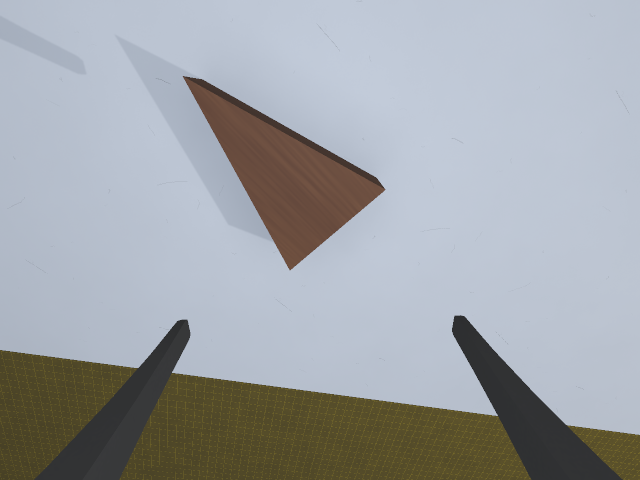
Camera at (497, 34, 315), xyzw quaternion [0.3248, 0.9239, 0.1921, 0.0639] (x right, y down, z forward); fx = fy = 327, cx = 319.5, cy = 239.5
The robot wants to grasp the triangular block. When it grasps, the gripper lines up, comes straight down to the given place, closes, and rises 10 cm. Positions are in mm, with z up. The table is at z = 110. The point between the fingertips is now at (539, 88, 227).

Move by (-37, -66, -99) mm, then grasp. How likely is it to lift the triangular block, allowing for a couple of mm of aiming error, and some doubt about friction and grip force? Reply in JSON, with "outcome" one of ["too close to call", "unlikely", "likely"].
{"outcome": "unlikely"}

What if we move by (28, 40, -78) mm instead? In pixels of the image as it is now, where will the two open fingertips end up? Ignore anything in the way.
(253, 310) and (396, 308)

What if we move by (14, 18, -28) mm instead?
(221, 327) and (421, 323)

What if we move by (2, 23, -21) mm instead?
(244, 332) and (456, 328)

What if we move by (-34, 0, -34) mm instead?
(278, 228) and (495, 224)

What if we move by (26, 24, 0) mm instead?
(189, 403) and (423, 400)

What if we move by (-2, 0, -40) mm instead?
(225, 266) and (422, 263)

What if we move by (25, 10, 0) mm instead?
(162, 380) and (405, 377)
